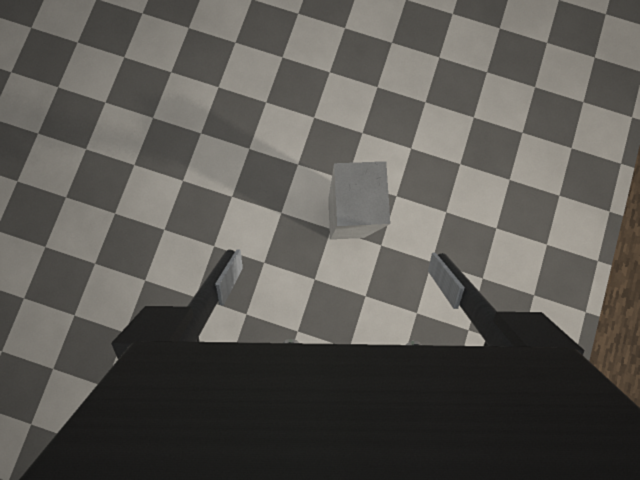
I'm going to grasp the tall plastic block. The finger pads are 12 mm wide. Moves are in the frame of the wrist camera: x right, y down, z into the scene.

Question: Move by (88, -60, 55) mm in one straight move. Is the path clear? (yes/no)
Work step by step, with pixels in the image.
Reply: Path of the gripper's tip: (335, 260) to (446, 176)
Height above the table: 116 mm to 67 mm
After 73 mm, a finger hits the tall plastic block at (334, 193).
Answer: no
